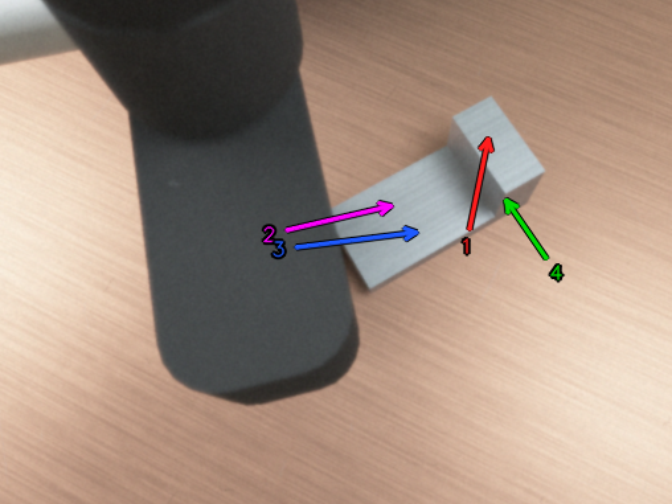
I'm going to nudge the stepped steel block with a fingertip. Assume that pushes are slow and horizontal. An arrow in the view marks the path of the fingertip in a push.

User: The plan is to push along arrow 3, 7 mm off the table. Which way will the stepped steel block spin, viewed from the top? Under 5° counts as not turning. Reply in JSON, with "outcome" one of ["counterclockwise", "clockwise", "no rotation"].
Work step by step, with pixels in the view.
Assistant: The push goes from (296, 247) to (415, 232).
In the view, it goes mostly right.
The center of mass is at (452, 188). Projected to the push's height, it's at (451, 192).
The push's line passes below the center of mass.
Pushing right, below the center of mass, turns it counterclockwise.
Answer: {"outcome": "counterclockwise"}
